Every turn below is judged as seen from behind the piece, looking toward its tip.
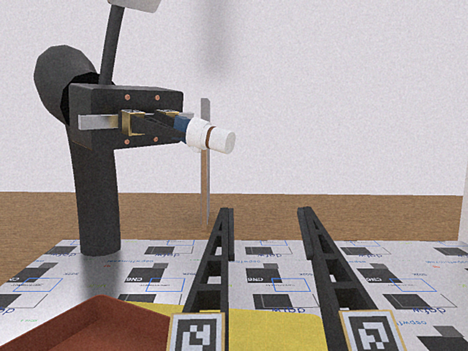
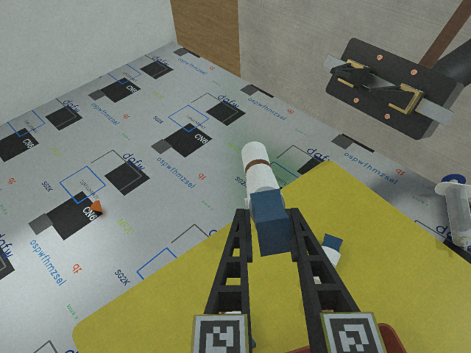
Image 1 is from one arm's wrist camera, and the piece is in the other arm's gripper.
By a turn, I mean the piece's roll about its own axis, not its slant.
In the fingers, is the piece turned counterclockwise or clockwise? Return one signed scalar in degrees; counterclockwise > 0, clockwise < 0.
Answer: 8

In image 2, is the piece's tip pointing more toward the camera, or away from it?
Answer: away
